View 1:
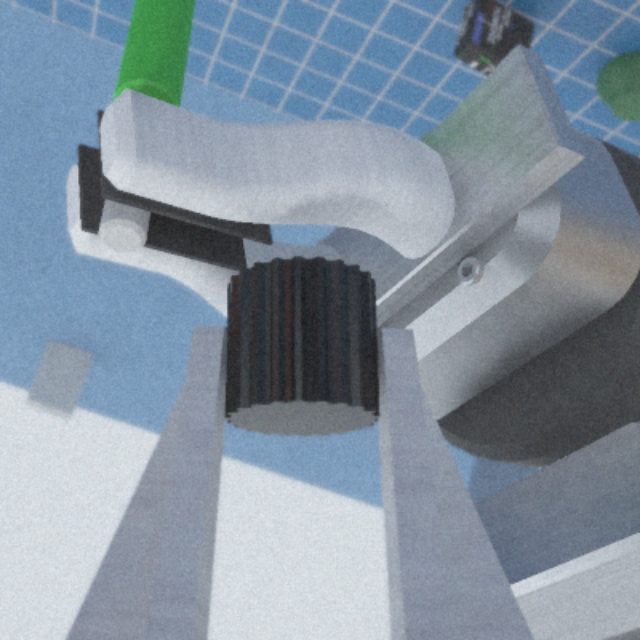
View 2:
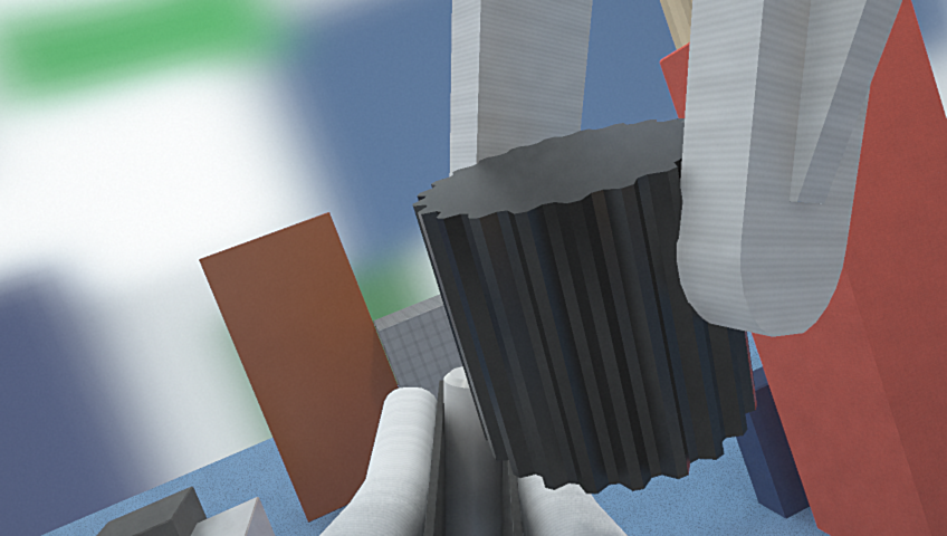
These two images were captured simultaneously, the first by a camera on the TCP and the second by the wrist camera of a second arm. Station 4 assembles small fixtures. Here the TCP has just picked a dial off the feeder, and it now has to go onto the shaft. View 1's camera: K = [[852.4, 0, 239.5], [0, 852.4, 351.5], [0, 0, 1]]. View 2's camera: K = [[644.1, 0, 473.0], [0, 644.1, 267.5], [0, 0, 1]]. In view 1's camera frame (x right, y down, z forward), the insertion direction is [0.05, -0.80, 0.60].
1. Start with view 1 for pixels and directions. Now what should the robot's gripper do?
Tilt the dial's tail end 3.6 degrees to the left and 18.7 degrees nearer to the camera, pivoting on its leading end. Shift the dial 27.7 mm to the left. Then slide it straight on.
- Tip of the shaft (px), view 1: (121, 239)
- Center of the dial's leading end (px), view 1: (301, 286)
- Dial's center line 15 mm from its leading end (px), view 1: (301, 382)
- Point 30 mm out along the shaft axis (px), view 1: (91, 404)
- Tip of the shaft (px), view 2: (473, 372)
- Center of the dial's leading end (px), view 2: (612, 400)
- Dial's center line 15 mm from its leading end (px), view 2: (575, 234)
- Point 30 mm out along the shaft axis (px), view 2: (473, 123)
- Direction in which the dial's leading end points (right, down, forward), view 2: [0.26, 0.91, 0.33]
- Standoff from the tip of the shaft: 5.5 mm
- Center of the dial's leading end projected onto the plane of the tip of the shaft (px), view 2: (610, 463)
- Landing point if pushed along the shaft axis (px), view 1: (301, 259)
